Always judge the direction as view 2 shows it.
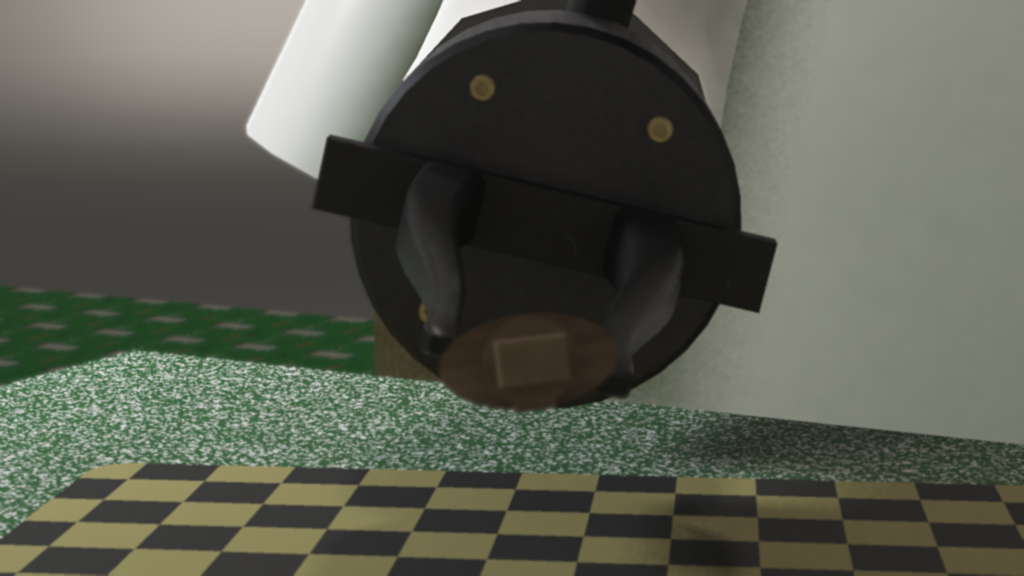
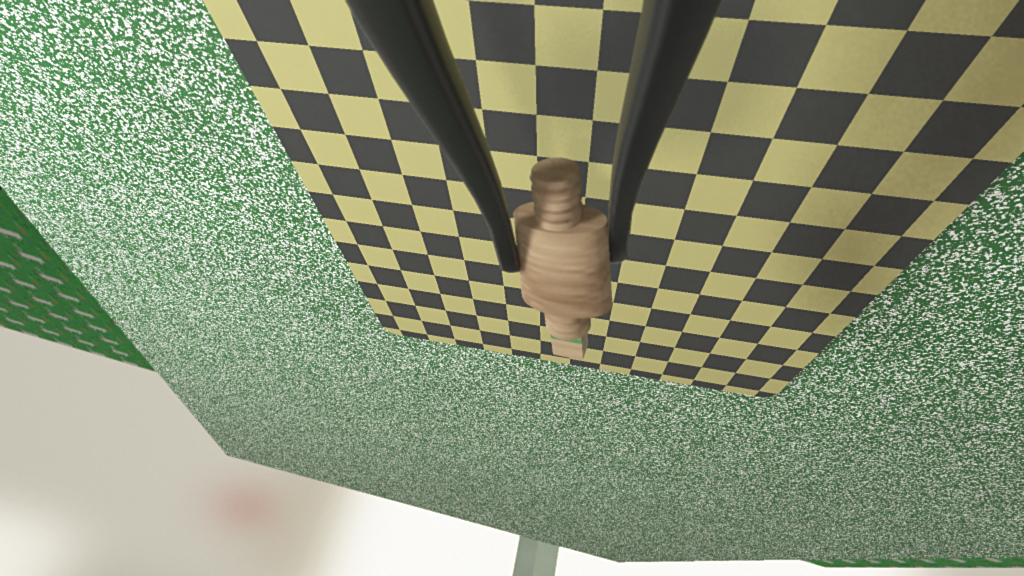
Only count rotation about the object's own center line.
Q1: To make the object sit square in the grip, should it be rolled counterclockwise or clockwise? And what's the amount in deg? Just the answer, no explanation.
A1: Counterclockwise, 20 degrees
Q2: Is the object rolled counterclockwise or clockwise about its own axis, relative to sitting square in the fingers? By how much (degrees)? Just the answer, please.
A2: Clockwise, 20 degrees
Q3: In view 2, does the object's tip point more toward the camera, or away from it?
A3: Away
